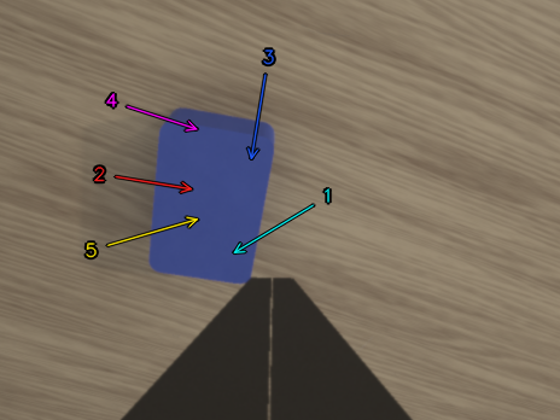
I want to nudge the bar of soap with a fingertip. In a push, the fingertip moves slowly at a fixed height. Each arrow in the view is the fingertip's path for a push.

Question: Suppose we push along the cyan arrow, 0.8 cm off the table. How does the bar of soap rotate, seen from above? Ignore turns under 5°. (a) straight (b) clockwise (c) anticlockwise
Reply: b
